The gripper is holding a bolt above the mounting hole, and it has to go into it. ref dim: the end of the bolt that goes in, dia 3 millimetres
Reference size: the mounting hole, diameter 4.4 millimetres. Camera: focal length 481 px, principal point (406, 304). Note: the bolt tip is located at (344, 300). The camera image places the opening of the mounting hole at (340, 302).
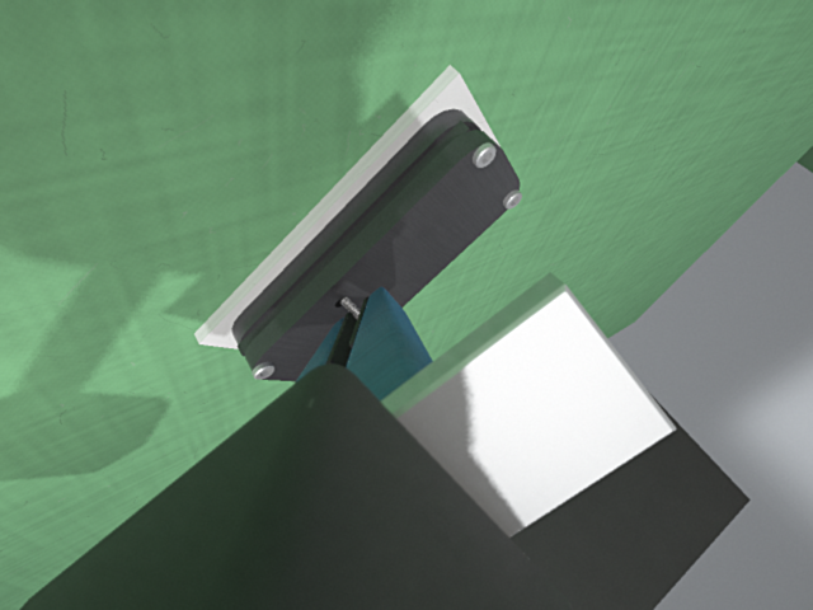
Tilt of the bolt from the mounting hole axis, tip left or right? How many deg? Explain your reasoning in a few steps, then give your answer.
Tip at (344, 300)
10 mm back along its center line: (364, 320)
If it were straight, that would be at (360, 324)
The difference has a component of 5.0 px right
At about 3.29 px/mm, that's 5.0 / 3.29 = 1.5 mm
Its back end leans asin(1.5 / 10) = 9° that way, so its tip points left
So: left, 9 deg

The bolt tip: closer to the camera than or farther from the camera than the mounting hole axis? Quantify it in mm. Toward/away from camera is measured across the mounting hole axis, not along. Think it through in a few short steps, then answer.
Tip at (344, 300), mounting hole at (340, 302)
Gap along the axis ≈ 0.4 mm
Pushed straight in, it lands at (344, 299)
Its miss has a component of 0.7 px closer to the camera
Scale that way ≈ 1.55 px/mm
Offset = 0.7 / 1.55 = 0.5 mm
So: closer, 0.5 mm
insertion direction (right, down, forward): [-0.55, -0.73, 0.41]
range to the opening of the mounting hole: 15.3 cm
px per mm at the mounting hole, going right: 3.2
